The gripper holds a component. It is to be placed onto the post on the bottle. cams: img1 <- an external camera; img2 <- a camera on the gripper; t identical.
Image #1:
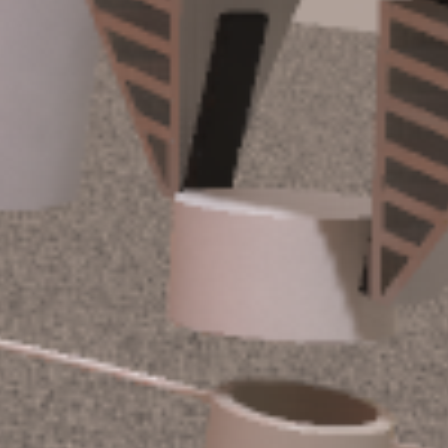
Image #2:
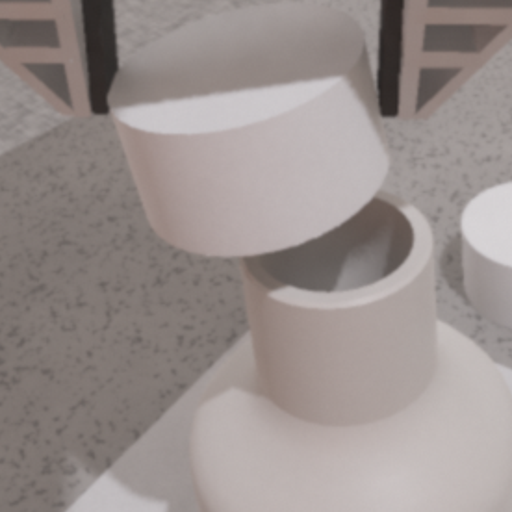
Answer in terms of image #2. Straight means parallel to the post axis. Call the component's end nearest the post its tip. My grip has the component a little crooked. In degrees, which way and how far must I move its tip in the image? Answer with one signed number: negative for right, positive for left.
7°
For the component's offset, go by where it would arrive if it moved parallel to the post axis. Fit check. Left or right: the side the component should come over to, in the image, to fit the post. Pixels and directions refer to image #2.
Right
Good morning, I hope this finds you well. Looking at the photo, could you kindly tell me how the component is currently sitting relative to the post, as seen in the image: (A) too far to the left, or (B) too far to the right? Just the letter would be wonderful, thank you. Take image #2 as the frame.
A
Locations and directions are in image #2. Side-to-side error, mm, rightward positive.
-7.5 mm
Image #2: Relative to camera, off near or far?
Far
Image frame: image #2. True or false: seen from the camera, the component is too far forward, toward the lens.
False
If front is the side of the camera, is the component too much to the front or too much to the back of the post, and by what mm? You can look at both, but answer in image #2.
Too much to the back, 2.8 mm.
